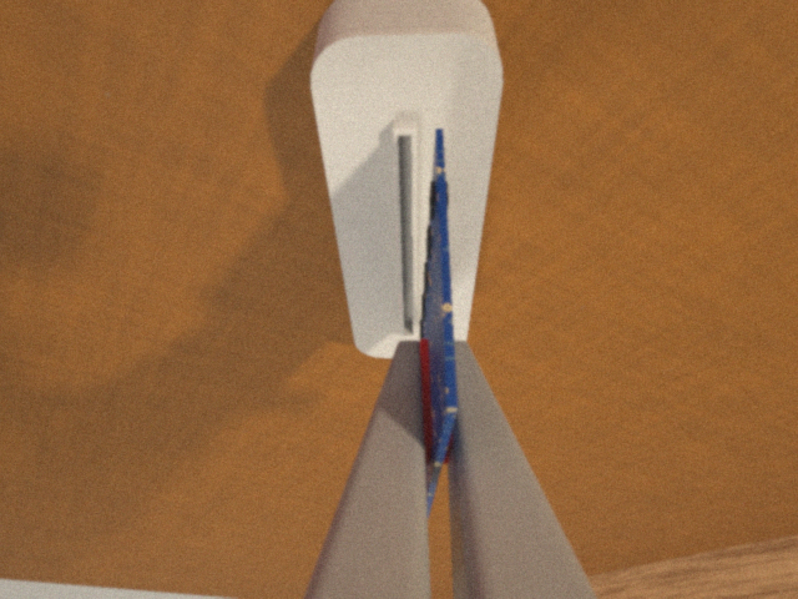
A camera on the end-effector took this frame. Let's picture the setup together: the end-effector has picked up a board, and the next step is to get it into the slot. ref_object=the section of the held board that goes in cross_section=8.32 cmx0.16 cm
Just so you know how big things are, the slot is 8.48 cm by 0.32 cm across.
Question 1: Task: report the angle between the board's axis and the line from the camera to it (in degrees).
52°
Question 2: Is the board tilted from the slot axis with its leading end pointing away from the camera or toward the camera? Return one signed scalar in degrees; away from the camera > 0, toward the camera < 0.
-4
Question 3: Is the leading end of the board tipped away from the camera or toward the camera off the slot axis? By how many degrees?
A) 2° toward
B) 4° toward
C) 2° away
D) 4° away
B
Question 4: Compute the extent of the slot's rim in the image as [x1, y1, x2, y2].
[397, 136, 413, 334]
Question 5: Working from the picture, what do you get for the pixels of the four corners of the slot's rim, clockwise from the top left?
(397, 137), (411, 136), (413, 334), (404, 334)
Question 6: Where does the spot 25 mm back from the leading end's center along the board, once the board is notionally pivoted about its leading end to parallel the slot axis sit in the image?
(432, 327)
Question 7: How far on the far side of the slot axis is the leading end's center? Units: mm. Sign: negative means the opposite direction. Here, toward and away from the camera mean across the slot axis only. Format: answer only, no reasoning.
-8.7
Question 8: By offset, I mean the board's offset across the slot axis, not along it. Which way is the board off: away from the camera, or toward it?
toward
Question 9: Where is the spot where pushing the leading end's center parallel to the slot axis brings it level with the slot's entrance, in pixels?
(428, 235)
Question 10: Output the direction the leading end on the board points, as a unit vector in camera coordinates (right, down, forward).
[0.01, -0.84, 0.54]
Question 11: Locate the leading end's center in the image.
(428, 251)
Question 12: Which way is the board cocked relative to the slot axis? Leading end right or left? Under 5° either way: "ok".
ok
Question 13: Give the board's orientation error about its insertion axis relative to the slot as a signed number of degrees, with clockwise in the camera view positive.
2°
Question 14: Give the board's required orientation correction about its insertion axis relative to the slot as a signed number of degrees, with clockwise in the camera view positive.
-2°
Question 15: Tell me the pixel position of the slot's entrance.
(407, 256)
